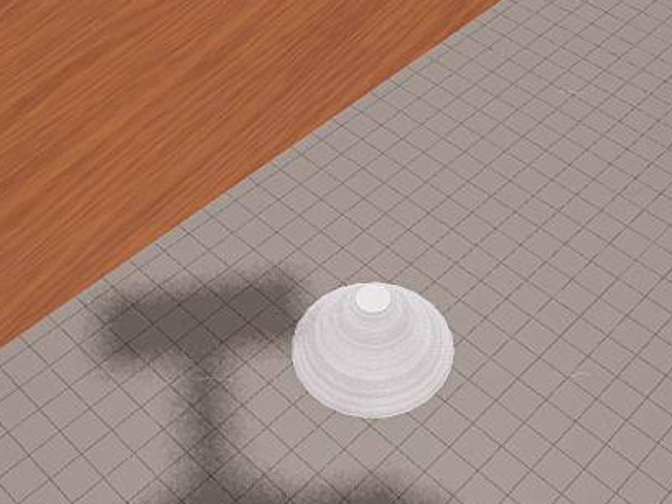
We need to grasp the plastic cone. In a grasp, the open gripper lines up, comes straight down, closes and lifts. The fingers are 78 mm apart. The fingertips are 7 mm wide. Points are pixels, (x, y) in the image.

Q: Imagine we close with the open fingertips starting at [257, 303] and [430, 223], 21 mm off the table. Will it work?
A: No.
